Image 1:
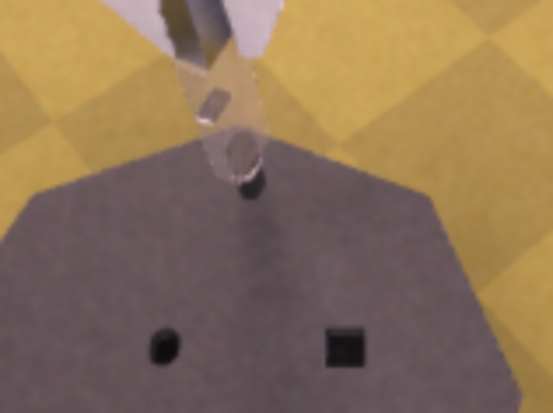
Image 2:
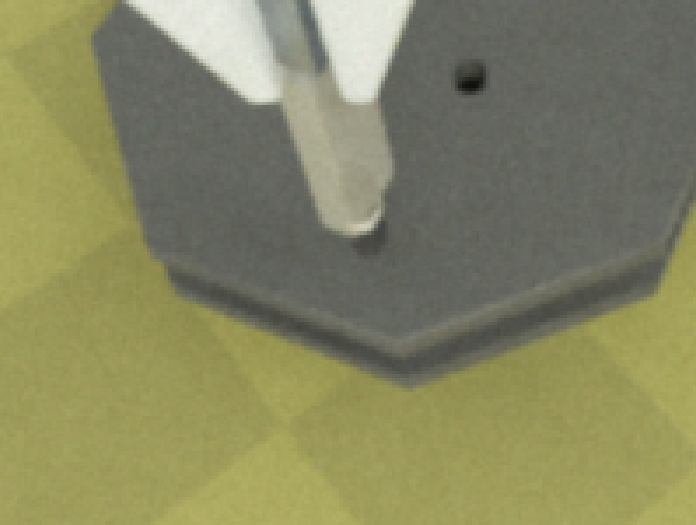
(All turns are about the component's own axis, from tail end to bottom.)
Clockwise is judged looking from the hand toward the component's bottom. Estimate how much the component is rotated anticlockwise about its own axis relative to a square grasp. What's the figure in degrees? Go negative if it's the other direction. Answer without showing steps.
-24
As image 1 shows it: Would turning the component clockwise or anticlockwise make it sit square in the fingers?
Anticlockwise
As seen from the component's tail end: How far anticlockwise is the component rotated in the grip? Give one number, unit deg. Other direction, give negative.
-24
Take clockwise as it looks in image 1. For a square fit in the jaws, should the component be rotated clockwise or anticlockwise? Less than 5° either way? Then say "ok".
Anticlockwise
